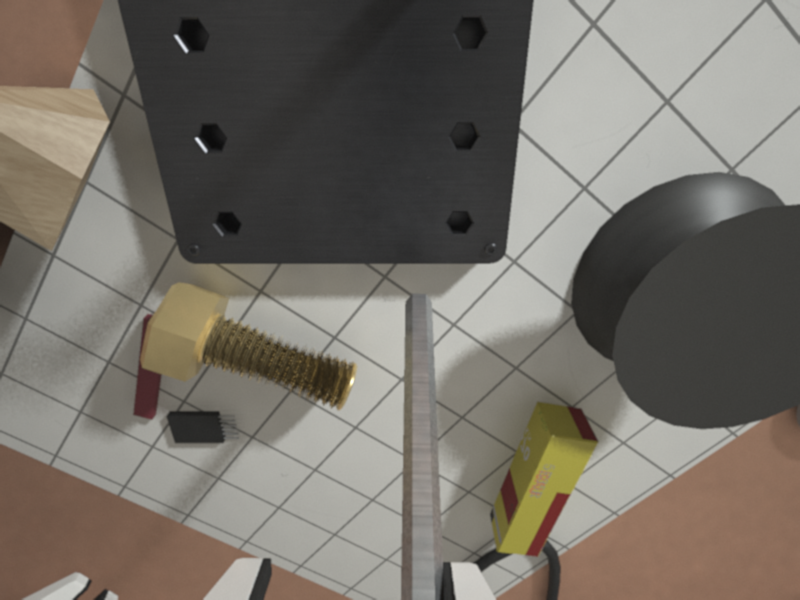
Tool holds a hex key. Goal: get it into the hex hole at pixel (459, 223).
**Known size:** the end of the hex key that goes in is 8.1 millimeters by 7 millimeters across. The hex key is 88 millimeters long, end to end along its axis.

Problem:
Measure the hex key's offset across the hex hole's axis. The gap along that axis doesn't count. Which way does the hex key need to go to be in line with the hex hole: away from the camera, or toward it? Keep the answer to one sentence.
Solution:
It needs to go toward the camera.
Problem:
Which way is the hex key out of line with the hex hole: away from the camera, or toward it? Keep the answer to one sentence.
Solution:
It is out of line away from the camera.
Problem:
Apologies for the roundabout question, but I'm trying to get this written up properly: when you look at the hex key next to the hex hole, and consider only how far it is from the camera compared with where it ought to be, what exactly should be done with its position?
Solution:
Move it closer to the camera
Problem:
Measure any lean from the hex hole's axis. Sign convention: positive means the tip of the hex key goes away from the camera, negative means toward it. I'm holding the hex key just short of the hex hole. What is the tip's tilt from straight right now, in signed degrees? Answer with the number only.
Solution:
-18
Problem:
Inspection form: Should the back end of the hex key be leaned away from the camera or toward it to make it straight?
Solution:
The back end should be leaned 18° toward the camera.
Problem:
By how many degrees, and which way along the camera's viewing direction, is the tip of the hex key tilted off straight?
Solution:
18° toward the camera
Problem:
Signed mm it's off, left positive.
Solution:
17.1 mm
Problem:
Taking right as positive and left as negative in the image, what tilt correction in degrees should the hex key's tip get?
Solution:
-4°
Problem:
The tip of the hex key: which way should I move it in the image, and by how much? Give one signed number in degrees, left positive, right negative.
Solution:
4°
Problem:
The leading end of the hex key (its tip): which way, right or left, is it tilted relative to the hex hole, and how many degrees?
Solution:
Right, 4°
